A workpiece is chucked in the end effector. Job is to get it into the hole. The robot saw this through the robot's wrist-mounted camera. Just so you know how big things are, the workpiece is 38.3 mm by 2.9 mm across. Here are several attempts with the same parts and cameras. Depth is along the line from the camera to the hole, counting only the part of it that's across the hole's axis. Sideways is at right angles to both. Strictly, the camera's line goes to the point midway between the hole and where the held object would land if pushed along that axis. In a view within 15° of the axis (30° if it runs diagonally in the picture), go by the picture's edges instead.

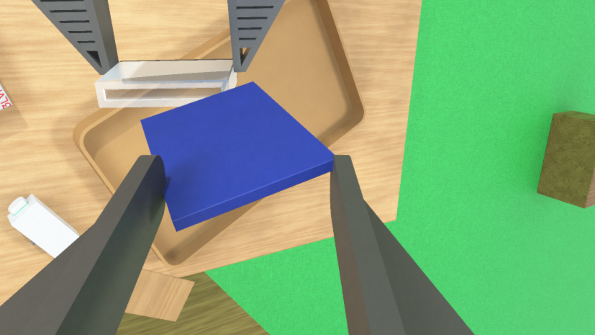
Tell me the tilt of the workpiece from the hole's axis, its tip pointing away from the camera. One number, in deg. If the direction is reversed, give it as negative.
11
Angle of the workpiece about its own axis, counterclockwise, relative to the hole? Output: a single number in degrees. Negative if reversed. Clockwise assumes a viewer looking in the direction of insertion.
12
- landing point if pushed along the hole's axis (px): (202, 97)
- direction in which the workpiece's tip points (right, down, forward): [-0.34, -0.41, 0.85]
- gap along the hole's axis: 7 mm

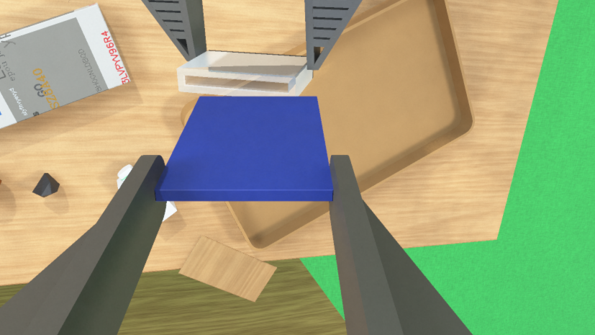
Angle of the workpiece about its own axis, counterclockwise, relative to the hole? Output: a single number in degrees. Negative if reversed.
0
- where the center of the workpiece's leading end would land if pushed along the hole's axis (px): (269, 88)
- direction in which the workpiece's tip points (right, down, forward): [0.00, -0.45, 0.90]
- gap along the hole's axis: 13 mm

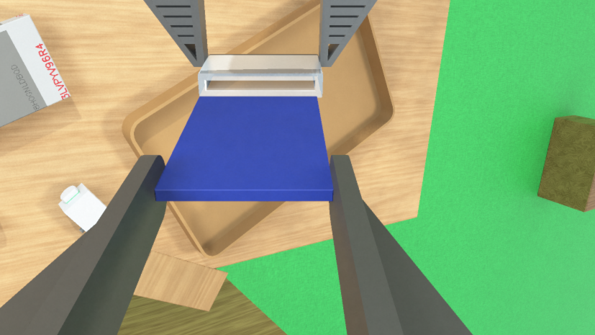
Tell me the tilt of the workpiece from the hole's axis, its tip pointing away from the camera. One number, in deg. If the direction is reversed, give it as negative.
0
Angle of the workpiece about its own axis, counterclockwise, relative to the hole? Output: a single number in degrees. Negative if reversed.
0
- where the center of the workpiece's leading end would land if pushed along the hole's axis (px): (260, 85)
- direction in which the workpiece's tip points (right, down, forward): [0.00, -0.45, 0.90]
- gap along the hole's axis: 17 mm

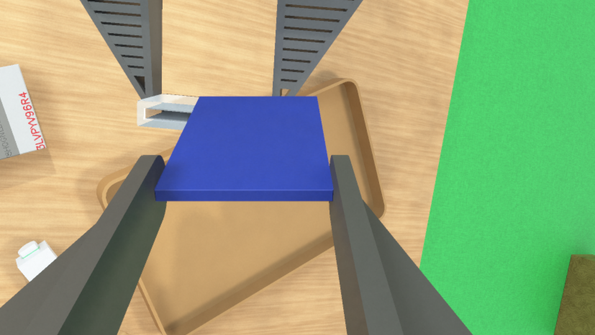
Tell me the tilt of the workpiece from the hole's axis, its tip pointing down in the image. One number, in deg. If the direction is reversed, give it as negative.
-13
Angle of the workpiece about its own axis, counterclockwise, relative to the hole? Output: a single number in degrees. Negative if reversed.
4
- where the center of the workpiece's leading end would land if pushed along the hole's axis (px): (259, 99)
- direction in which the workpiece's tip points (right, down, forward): [0.00, -0.45, 0.90]
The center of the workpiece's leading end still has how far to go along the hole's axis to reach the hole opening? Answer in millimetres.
Can't tell exactly from nearly end-on: about 0 to 15 mm. A side view would settle it.

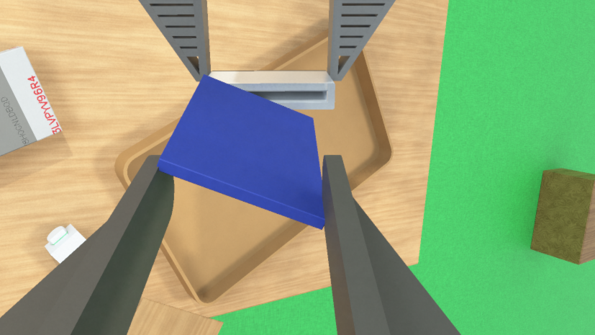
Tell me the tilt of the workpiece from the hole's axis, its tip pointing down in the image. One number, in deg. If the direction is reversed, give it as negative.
-6
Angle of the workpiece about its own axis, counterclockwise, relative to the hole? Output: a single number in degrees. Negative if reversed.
-23
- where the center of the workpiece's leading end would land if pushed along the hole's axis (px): (258, 98)
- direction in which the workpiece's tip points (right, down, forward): [0.00, -0.45, 0.90]
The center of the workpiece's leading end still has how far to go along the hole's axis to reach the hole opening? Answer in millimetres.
Can't tell exactly from nearly end-on: about 0 to 14 mm. A side view would settle it.
